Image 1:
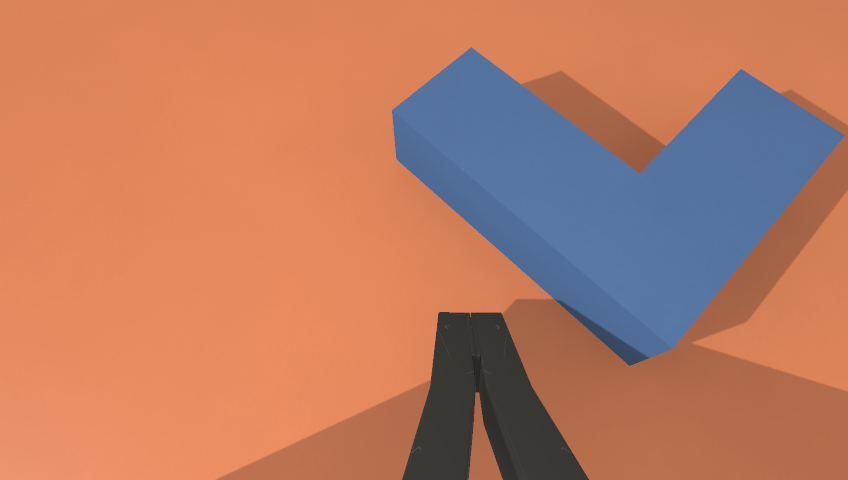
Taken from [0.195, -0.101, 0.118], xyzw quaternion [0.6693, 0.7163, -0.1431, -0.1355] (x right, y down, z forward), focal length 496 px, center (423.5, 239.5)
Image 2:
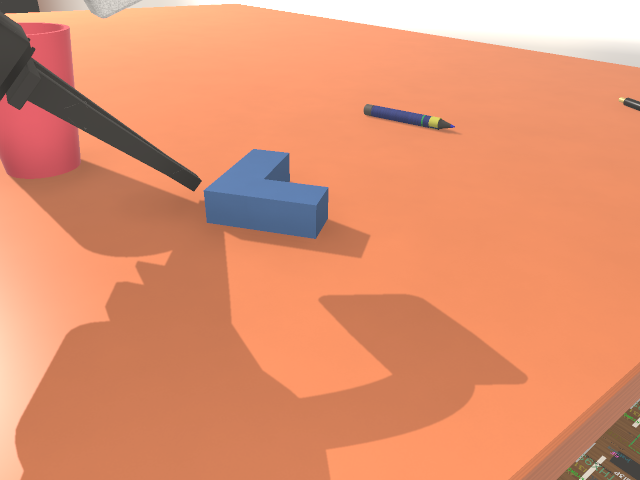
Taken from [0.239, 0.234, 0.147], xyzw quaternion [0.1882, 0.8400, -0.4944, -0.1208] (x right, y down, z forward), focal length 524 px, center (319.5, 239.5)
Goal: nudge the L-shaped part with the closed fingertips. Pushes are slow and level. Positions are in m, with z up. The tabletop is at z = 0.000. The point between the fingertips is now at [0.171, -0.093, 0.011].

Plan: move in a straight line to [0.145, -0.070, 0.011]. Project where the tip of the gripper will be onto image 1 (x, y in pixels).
[567, 229]

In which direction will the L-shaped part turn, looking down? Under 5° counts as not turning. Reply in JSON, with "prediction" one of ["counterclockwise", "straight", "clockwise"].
{"prediction": "straight"}

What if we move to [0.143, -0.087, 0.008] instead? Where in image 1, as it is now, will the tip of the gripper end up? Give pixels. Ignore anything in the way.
[496, 221]

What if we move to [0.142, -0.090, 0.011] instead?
[485, 213]

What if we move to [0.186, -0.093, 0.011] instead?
[466, 406]

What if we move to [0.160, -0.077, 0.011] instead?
[539, 288]
